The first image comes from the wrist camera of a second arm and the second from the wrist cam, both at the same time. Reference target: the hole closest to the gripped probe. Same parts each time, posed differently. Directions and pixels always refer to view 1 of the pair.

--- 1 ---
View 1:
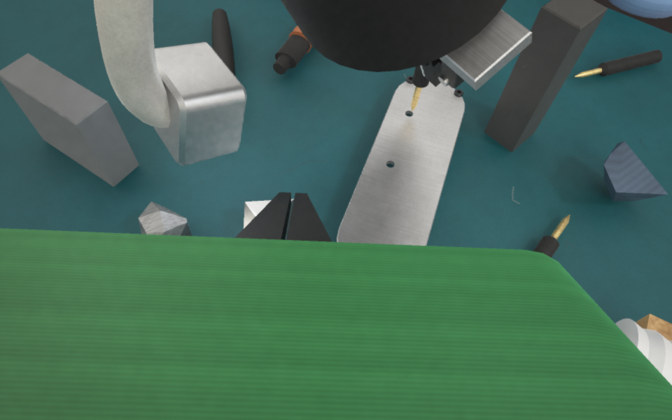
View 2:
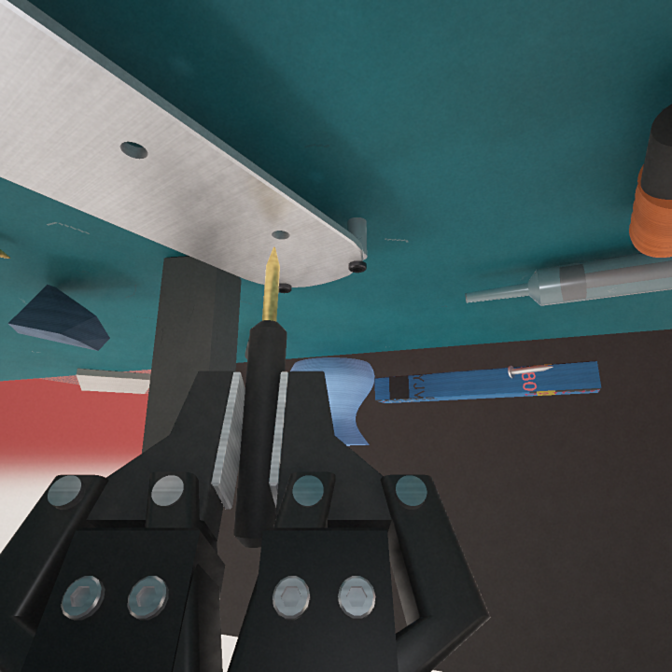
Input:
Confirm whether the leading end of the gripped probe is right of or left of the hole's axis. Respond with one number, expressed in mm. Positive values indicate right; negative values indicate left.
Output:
1

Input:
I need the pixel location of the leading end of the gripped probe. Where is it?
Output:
[412, 111]

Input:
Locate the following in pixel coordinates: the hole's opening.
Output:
[409, 113]

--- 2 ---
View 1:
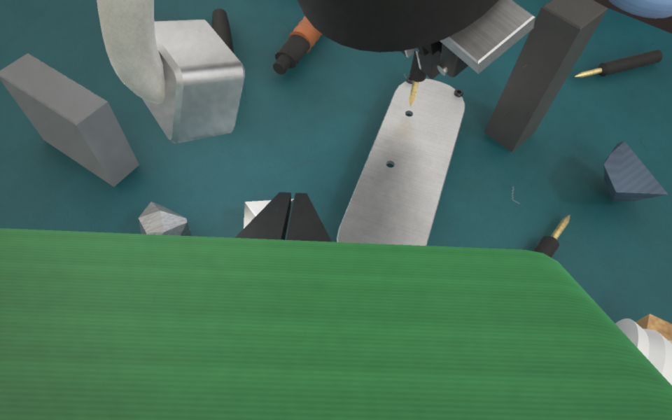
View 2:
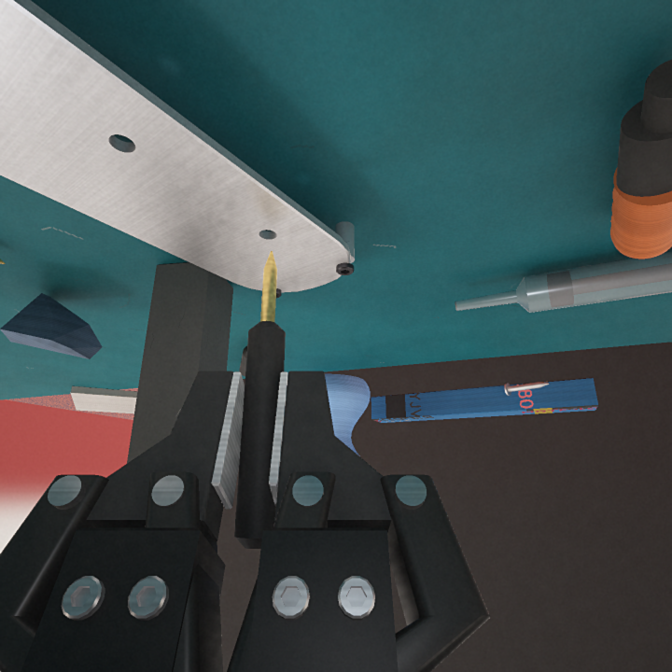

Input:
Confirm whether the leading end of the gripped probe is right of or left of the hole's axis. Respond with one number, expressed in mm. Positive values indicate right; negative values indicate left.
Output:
0

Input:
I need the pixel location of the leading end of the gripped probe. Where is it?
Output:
[410, 106]

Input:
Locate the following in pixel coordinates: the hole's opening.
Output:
[409, 113]
